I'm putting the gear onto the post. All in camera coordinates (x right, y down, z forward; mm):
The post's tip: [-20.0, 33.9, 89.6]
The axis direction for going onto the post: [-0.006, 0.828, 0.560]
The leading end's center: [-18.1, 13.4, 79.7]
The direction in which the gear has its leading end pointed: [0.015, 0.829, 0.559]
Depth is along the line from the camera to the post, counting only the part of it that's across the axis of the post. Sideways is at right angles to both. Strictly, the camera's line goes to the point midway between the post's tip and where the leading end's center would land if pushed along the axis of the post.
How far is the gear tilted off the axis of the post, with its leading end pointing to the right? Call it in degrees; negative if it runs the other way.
+1

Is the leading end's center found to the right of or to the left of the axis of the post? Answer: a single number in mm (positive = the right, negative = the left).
+3

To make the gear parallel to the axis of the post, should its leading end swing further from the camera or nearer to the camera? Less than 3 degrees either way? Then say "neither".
neither

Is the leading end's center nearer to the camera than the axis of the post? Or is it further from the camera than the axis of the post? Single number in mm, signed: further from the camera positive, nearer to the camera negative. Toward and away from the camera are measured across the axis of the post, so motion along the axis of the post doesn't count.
+3
